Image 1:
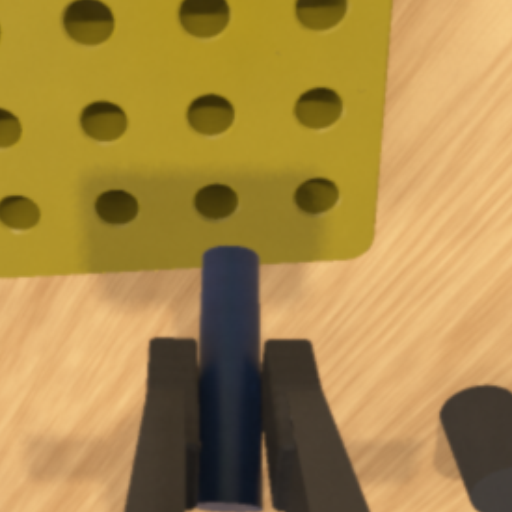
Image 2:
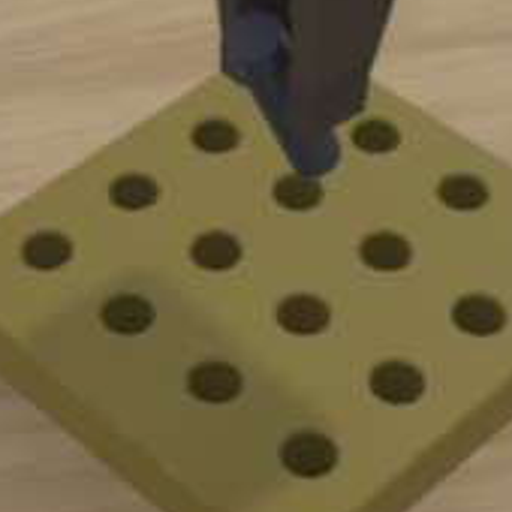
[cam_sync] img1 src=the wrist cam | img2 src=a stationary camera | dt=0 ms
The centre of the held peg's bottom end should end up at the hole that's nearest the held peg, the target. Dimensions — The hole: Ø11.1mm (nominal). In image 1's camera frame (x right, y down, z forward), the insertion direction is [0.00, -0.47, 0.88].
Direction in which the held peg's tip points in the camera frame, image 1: [0.05, -0.78, 0.62]
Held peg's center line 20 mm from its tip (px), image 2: [283, 93]
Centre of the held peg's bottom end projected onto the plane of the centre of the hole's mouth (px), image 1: [219, 122]
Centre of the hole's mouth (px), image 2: [303, 313]
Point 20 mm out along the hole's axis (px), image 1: [213, 165]
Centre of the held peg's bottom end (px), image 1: [230, 258]
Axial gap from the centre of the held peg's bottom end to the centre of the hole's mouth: 45.9 mm

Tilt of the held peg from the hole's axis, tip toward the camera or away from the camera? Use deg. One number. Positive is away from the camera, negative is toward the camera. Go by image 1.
-23

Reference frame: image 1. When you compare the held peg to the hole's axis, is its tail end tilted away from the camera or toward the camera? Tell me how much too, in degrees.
23° away
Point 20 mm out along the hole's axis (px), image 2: [308, 244]

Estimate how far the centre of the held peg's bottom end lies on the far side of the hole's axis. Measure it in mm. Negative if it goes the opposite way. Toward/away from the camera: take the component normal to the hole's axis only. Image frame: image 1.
1.7
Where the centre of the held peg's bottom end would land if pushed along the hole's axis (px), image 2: [304, 322]

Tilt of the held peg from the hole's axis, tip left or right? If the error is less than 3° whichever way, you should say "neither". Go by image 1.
Right

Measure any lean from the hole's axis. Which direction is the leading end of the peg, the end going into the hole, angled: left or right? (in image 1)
right
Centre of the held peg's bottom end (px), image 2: [316, 154]
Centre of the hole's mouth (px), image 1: [211, 116]

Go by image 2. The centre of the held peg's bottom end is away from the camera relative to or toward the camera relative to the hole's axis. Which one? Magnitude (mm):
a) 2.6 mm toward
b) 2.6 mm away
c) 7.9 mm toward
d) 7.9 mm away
a

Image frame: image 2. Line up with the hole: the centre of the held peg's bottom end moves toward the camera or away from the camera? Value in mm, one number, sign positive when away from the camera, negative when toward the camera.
2.6

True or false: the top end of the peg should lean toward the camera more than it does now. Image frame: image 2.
False

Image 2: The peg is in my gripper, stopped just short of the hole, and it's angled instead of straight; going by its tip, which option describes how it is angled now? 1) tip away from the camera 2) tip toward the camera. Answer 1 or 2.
1
